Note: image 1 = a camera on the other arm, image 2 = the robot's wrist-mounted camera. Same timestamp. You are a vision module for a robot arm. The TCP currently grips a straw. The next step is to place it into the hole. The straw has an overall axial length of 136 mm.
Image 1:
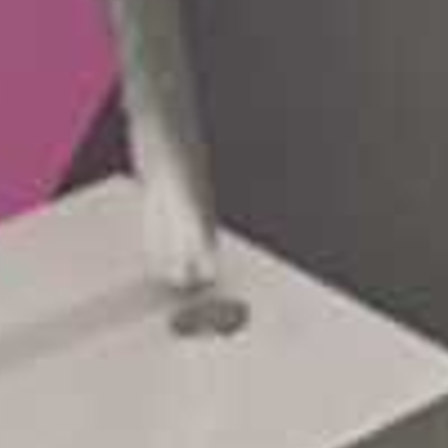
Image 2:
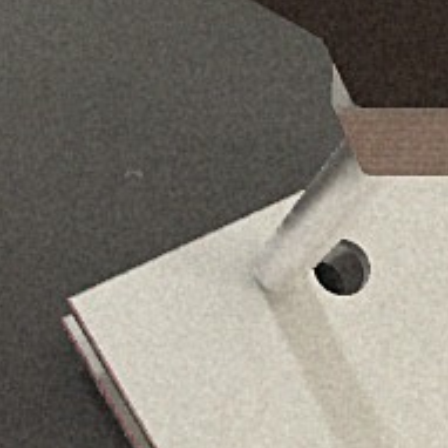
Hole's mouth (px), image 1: [208, 319]
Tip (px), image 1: [189, 268]
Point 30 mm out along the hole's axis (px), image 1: [166, 70]
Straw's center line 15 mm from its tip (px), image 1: [167, 149]
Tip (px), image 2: [278, 268]
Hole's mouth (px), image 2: [342, 267]
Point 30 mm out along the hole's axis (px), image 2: [396, 221]
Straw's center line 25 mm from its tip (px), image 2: [309, 231]
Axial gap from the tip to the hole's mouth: 1.2 mm
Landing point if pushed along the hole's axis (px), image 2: [276, 269]
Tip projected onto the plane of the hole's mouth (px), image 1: [191, 276]
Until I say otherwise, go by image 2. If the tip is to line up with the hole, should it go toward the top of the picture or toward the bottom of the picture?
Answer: Up
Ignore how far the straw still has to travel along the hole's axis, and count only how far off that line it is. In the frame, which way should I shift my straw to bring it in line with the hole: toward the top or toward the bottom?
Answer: top
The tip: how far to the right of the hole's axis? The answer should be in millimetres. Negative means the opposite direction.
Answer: -11.2
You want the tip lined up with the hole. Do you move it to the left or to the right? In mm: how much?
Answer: 11.2 mm right
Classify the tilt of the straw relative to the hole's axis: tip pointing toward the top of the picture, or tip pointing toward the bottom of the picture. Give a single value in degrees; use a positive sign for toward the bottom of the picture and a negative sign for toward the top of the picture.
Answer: -1
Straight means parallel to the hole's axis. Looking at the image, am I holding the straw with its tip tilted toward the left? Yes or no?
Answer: No
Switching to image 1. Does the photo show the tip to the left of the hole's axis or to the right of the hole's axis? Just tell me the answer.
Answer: Left
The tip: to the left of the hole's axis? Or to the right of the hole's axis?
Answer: Left
